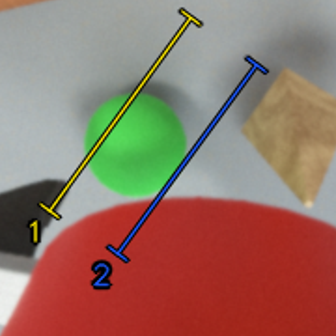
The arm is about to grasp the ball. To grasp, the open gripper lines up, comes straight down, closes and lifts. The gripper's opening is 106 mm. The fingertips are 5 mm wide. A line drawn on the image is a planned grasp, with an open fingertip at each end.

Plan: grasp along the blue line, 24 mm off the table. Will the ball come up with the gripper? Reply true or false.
false
